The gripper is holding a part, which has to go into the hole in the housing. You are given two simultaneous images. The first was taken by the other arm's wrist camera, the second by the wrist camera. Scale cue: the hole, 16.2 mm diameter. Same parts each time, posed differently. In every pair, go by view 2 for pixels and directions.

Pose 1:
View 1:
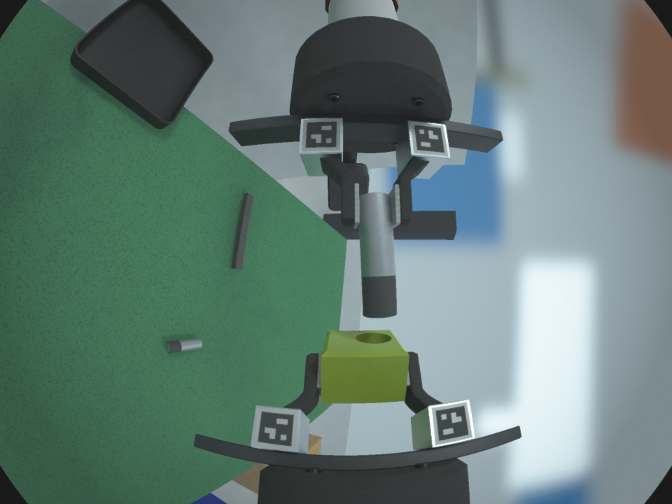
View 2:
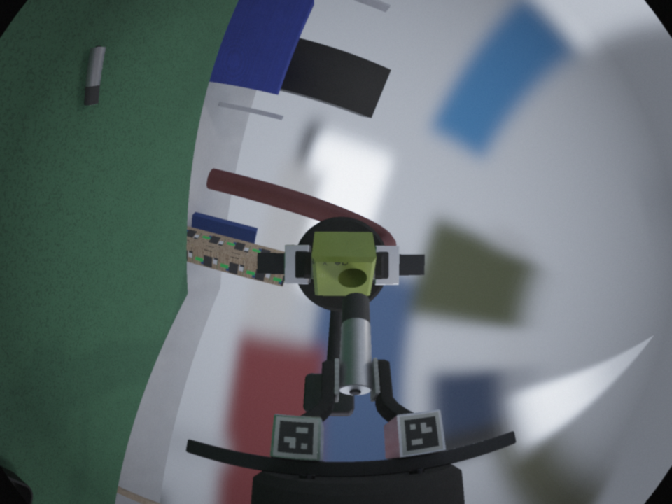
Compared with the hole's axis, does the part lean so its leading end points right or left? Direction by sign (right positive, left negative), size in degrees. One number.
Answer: 2
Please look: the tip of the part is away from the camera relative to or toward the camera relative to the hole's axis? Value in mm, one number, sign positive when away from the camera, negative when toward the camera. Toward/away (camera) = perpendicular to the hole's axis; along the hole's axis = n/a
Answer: 5.3
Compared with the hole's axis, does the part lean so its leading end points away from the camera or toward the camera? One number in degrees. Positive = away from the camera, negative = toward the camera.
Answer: 3
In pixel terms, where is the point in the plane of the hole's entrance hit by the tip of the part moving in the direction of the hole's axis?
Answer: (355, 284)
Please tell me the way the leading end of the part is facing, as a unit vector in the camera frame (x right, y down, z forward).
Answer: [0.05, -0.64, 0.77]

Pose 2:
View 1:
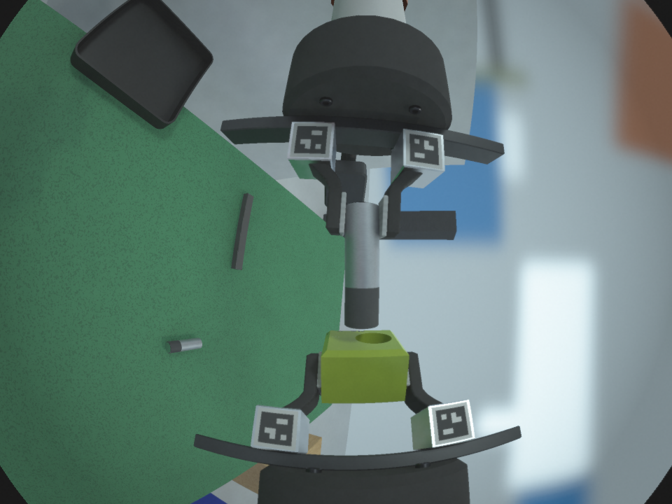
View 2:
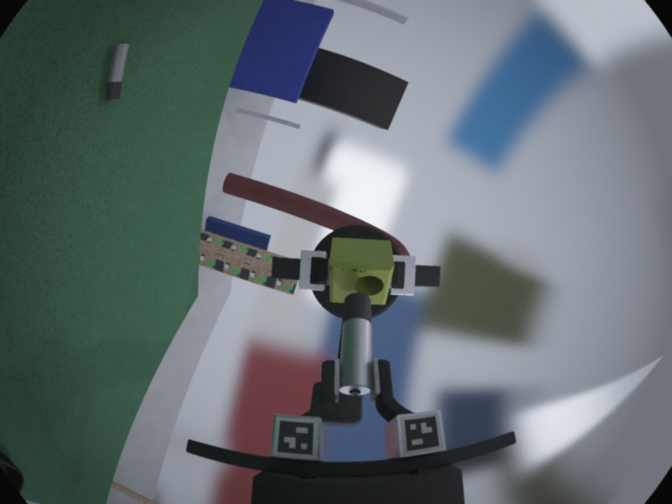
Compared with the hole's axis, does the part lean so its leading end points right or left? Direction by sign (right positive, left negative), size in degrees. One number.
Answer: 0
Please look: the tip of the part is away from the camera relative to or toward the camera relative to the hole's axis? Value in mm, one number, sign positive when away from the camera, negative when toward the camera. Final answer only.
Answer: 3.7
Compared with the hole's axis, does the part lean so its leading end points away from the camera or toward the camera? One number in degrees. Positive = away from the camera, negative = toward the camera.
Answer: 0
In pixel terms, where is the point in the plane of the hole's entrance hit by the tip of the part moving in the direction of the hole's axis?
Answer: (357, 290)
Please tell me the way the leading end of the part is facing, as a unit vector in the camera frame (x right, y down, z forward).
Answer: [0.07, -0.64, 0.77]

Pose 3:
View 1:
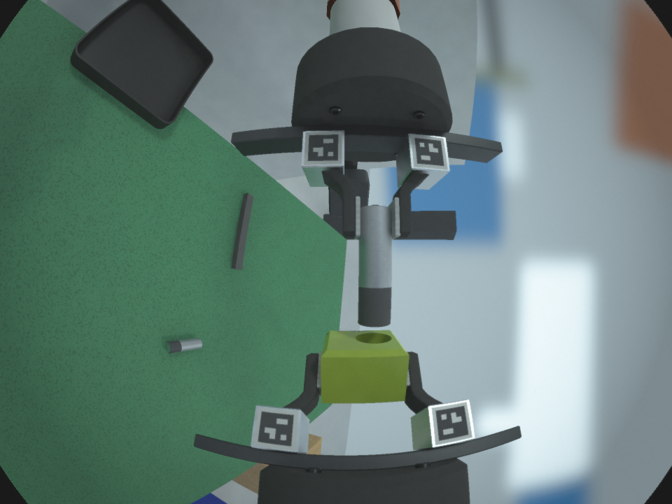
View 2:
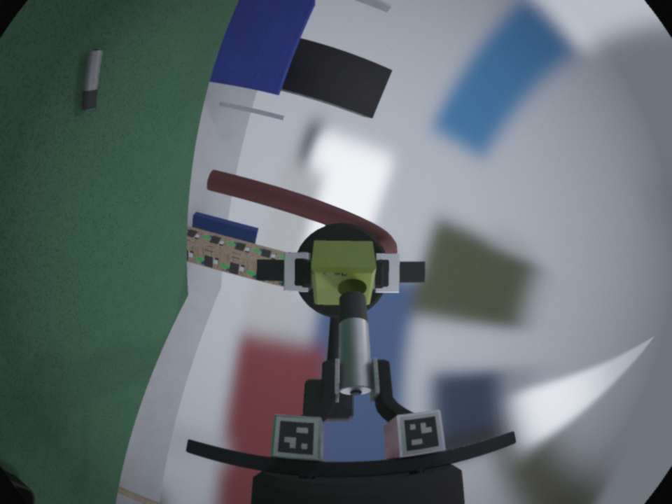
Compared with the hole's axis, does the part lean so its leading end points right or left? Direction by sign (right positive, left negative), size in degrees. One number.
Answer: 0
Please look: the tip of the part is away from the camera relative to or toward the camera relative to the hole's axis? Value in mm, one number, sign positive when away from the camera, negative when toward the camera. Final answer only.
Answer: 0.5
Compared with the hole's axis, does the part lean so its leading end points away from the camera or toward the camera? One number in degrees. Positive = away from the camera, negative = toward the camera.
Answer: 0
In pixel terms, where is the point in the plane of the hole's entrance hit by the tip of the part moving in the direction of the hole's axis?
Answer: (352, 289)
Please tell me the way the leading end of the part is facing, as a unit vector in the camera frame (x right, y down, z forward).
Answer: [0.01, -0.67, 0.74]

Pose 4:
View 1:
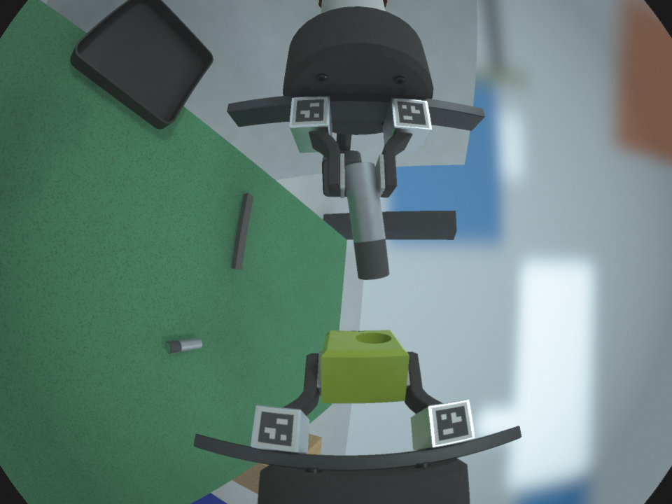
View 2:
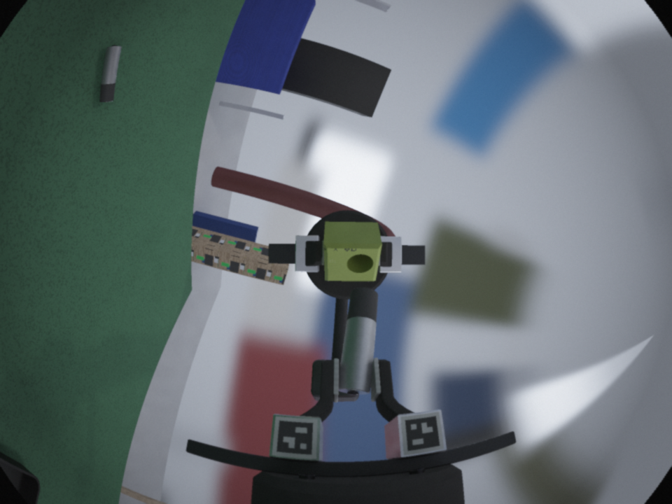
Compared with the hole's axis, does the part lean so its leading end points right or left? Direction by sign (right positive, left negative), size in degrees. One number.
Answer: 9
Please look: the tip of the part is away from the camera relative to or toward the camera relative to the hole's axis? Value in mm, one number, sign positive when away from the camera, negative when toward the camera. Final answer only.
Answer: -5.0
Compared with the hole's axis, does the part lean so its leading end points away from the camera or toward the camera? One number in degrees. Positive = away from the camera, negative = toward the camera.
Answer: -6
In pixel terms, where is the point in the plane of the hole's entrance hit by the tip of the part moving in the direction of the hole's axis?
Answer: (361, 257)
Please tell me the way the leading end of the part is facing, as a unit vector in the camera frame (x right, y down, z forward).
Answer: [0.15, -0.76, 0.64]

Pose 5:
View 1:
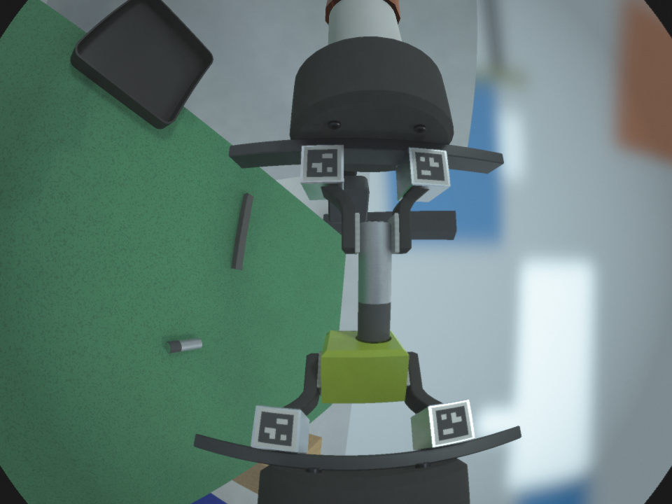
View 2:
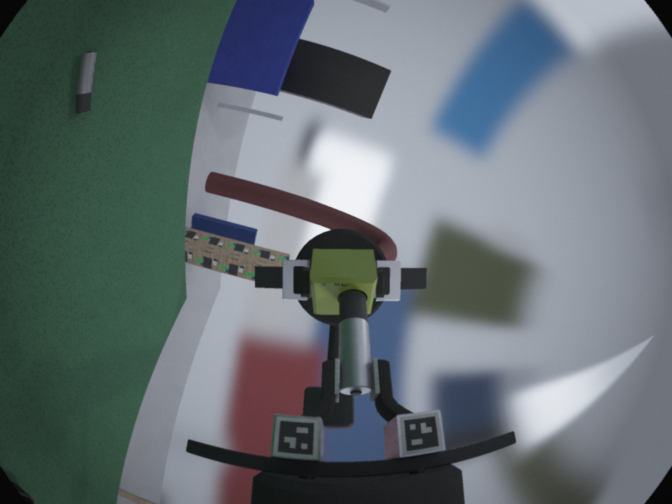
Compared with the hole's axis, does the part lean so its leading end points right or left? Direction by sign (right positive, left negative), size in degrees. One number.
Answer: 0
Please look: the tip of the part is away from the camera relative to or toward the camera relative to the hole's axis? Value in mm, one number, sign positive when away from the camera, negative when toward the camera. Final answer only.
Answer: 0.0
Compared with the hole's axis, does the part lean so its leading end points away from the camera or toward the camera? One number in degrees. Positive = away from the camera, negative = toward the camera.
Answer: 0
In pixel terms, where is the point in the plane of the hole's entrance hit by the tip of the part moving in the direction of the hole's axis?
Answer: (352, 298)
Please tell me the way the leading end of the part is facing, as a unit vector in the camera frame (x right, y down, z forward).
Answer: [0.01, -0.67, 0.74]

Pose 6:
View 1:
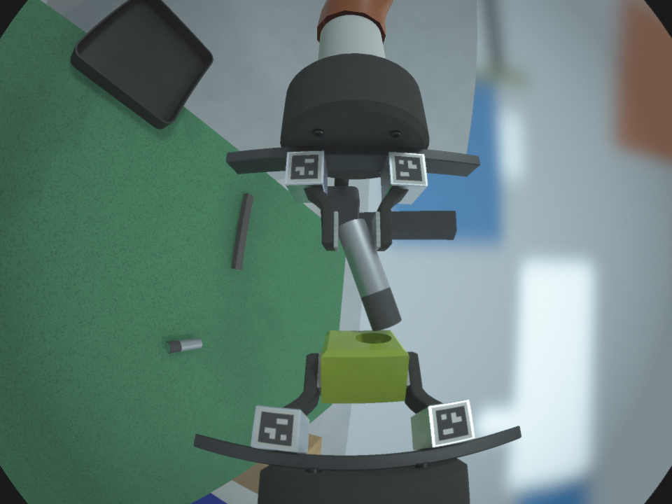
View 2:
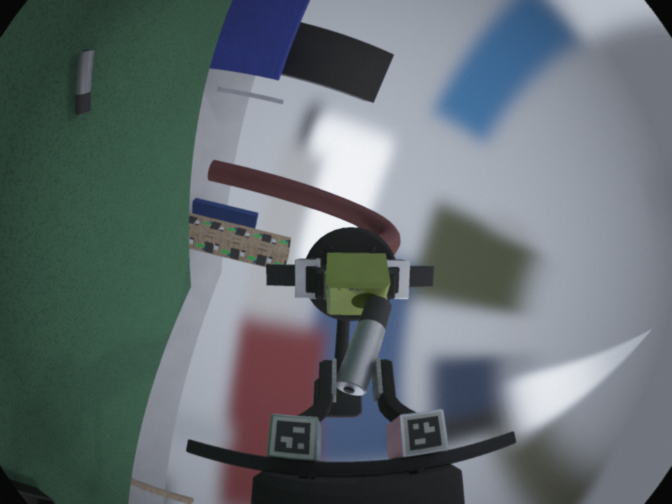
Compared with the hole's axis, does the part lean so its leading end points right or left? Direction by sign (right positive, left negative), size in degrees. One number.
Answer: 18
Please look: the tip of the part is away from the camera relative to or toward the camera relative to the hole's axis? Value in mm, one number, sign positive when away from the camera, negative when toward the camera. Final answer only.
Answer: -2.4
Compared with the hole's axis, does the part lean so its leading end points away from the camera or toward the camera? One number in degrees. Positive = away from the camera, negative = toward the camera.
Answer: 11
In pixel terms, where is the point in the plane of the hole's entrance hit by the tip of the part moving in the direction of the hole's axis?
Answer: (378, 297)
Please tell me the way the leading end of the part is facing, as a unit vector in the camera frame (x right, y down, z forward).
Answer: [0.35, -0.58, 0.74]
